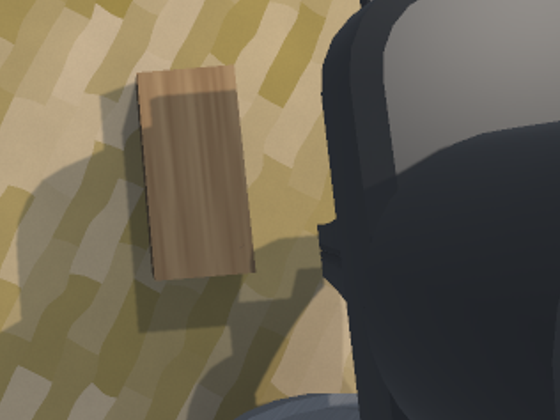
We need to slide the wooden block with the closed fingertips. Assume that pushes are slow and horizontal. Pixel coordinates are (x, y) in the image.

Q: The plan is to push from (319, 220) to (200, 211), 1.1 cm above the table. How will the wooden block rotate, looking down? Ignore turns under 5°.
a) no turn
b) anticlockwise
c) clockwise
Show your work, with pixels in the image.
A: In the image, it goes mostly left.
The center of mass is at (191, 171).
The push's line passes below the center of mass.
Pushing left, below the center of mass, turns it clockwise.
Answer: c
